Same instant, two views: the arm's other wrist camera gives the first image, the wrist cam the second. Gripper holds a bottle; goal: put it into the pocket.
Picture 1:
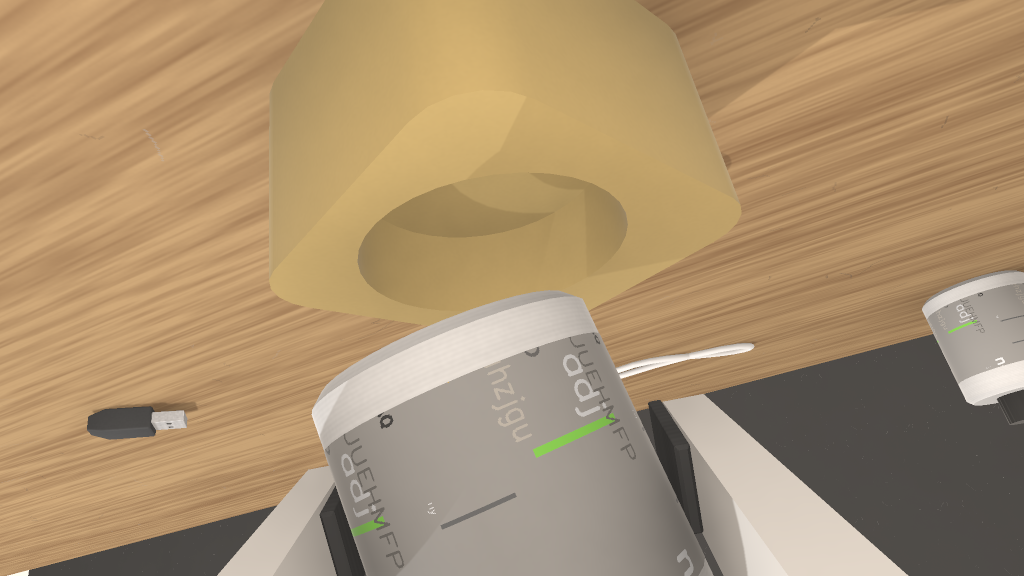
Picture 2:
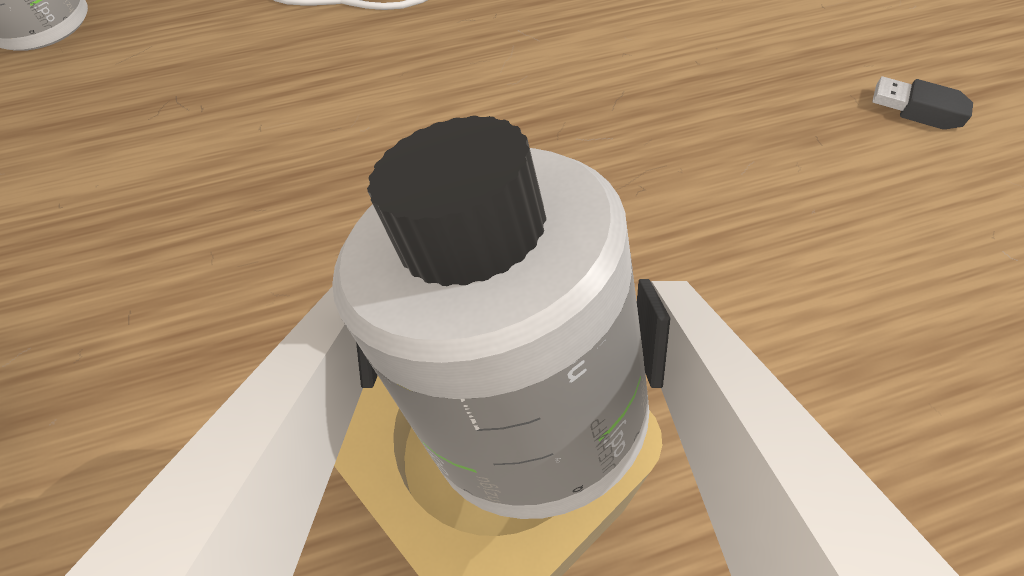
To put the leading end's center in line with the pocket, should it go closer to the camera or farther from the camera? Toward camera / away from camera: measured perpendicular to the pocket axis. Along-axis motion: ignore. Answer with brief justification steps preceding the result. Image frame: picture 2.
Picture 2: leading end at (538, 415), pocket at (494, 429)
Picture 1: leading end at (449, 349), pocket at (495, 254)
Let g be the gap along the axis, d the offset away from picture 2's camera, and s the offset to the right in picture 2
s ≈ 9.6 mm
In picture 2 it looks 2.0 mm out along the axis: 0.33 g + 0.94 d - 0.09 s = 2.0
In picture 1 it looks 13.4 mm out along the axis: 0.88 g + 0.47 d + 0.02 s = 13.4
Solving: g = 16.5 mm, d = -2.7 mm
=> Farther
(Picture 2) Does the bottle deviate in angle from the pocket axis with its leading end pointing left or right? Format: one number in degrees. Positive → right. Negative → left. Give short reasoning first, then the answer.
Leading end at (538, 415)
50 mm back along its center line: (473, 237)
If it were straight, that would be at (552, 286)
The difference has a component of 79.2 px left
At about 7.04 px/mm, that's 79.2 / 7.04 = 11.2 mm
Its back end leans asin(11.2 / 50) = 13° that way, so its leading end points right
=> 13
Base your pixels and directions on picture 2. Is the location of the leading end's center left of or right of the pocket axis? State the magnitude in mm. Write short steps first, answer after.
Leading end at (538, 415), pocket at (494, 429)
Gap along the axis ≈ 16.3 mm
Pushed straight in, it lands at (536, 441)
Its miss has a component of 42.1 px right
Scale that way ≈ 4.39 px/mm
Offset = 42.1 / 4.39 = 9.6 mm
=> 9.6 mm right
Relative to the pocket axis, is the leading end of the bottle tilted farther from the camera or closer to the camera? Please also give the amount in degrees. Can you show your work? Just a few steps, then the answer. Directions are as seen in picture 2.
Leading end at (538, 415)
50 mm back along its center line: (473, 237)
If it were straight, that would be at (552, 286)
The difference has a component of 57.2 px farther from the camera
At about 5.82 px/mm, that's 57.2 / 5.82 = 9.8 mm
Its back end leans asin(9.8 / 50) = 11° that way, so its leading end points closer to the camera
=> 11 deg closer
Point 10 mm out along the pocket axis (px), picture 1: (504, 307)
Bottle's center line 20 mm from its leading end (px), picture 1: (499, 471)
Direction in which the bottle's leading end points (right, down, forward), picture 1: [-0.40, -0.89, 0.23]
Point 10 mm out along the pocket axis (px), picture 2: (493, 414)
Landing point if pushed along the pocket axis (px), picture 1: (437, 258)
